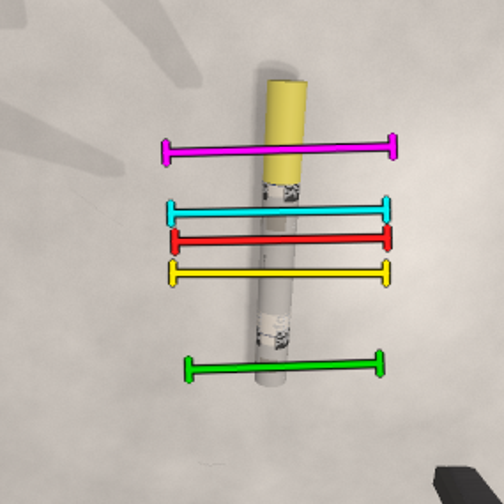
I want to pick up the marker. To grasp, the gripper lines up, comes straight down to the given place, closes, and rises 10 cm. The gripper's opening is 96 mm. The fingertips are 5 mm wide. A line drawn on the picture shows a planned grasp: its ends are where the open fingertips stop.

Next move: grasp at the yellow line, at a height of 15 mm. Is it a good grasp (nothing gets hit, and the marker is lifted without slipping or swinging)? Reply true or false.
false
